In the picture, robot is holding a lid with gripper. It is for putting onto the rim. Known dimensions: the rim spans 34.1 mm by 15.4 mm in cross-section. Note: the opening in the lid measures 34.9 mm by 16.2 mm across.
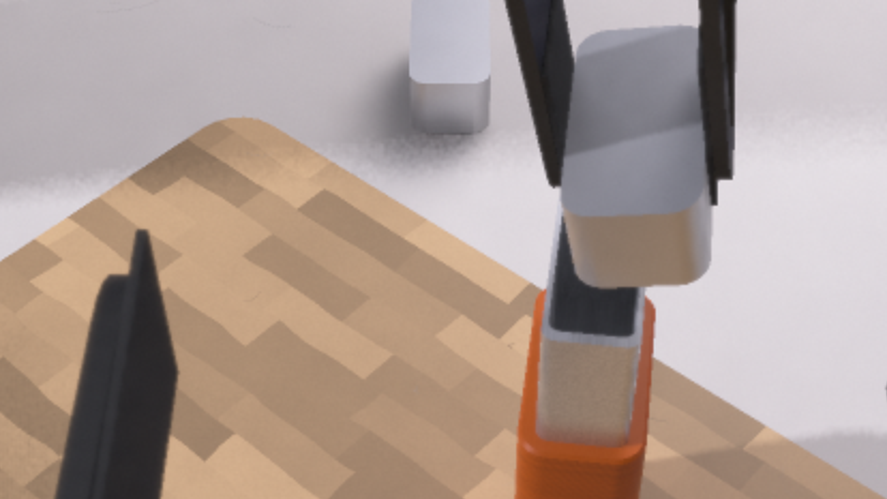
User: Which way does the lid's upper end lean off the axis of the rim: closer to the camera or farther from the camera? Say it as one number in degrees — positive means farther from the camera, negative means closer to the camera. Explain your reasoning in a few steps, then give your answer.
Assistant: Lower end at (647, 191)
10 mm back along its center line: (640, 146)
If it were straight, that would be at (653, 141)
The difference has a component of 4.1 px closer to the camera
At about 4.3 px/mm, that's 4.1 / 4.3 = 1.0 mm
Its upper end leans asin(1.0 / 10) = 6° that way, so its lower end points farther from the camera
Answer: -6
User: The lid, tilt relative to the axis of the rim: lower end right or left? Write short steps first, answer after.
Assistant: Lower end at (647, 191)
10 mm back along its center line: (640, 146)
If it were straight, that would be at (653, 141)
The difference has a component of 11.9 px left
At about 6.66 px/mm, that's 11.9 / 6.66 = 1.8 mm
Its upper end leans asin(1.8 / 10) = 10° that way, so its lower end points right
Answer: Right
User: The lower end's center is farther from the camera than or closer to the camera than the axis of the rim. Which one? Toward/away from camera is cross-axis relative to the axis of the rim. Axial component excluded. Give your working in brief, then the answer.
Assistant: Lower end at (647, 191), rim at (598, 265)
Gap along the axis ≈ 11.3 mm
Pushed straight on, it lands at (641, 243)
Its miss has a component of 26.5 px farther from the camera
Scale that way ≈ 4.35 px/mm
Offset = 26.5 / 4.35 = 6.1 mm
Answer: Farther
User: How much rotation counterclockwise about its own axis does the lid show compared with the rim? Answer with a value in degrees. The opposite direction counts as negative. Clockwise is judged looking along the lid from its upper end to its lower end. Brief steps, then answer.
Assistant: Across its lower end, its midline runs from (582, 194) to (713, 188)
Matched to the rim, that would run from (582, 194) to (713, 188)
So it's rolled about 0°
Answer: 0
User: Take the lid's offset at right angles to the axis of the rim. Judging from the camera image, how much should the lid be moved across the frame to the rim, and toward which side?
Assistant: 6.4 mm toward the left
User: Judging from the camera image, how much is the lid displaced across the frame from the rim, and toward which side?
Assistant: 6.4 mm toward the right
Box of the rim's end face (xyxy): [539, 190, 652, 349]
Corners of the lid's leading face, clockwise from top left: (591, 106), (716, 99), (710, 286), (572, 290)
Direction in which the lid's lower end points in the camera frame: [0.20, 0.60, 0.78]
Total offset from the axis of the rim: 8.8 mm
